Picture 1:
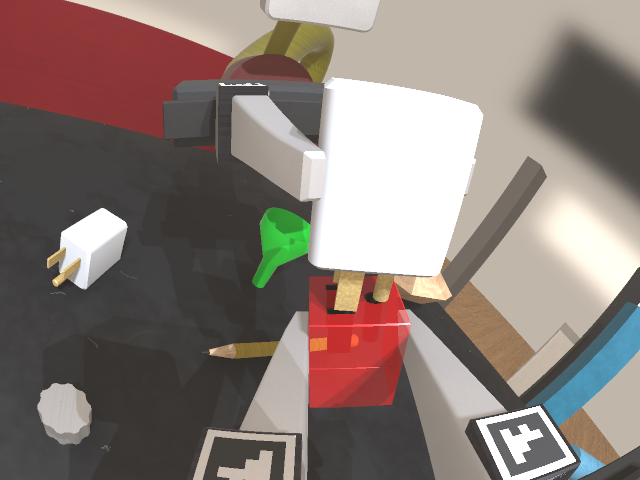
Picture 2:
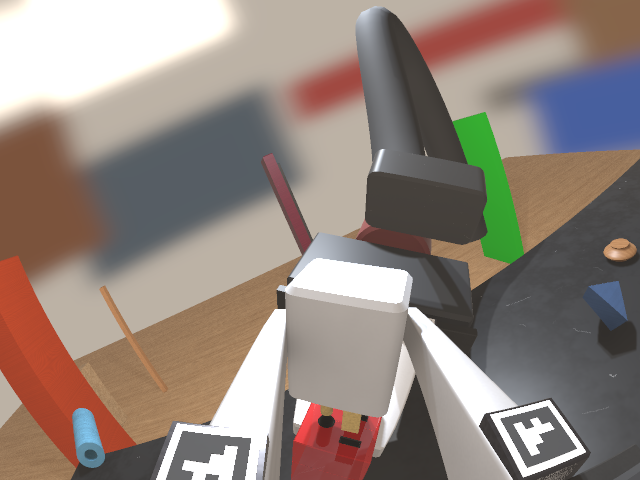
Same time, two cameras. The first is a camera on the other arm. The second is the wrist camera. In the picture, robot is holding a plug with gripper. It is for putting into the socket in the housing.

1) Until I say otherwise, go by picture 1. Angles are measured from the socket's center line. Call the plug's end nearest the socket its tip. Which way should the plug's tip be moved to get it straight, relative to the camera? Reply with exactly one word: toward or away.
toward
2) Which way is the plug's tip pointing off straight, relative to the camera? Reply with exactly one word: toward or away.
away
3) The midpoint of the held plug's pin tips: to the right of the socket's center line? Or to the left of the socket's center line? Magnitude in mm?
2 mm right
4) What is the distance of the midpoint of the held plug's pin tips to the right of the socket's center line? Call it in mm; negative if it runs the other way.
2
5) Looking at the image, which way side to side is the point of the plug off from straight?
Left
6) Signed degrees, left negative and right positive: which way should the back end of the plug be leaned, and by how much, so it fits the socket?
-6°
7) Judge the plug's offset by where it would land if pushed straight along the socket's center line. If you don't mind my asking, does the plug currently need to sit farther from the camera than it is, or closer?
farther
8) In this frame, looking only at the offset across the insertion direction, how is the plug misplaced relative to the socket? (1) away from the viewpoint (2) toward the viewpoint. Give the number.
2
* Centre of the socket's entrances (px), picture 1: [355, 298]
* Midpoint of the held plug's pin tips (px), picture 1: [361, 296]
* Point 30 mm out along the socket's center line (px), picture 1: [362, 205]
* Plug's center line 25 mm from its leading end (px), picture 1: [376, 221]
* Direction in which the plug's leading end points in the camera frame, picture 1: [-0.09, 0.87, 0.49]
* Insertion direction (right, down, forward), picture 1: [0.00, 0.91, 0.42]
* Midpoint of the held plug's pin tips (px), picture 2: [341, 415]
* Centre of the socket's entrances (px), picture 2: [341, 425]
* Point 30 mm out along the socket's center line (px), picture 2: [353, 375]
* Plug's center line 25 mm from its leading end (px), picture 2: [345, 368]
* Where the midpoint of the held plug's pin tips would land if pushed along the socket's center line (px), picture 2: [340, 419]
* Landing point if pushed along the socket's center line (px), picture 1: [360, 303]
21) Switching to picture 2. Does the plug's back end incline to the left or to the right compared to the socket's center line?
Left
